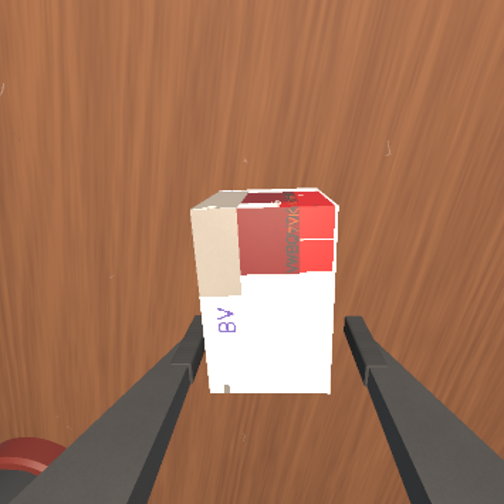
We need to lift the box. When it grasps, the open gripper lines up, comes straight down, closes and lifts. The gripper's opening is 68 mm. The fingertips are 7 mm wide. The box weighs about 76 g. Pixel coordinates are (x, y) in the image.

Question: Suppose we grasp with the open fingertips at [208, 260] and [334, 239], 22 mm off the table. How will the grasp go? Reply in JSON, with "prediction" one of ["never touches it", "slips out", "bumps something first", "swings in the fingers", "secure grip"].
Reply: {"prediction": "secure grip"}
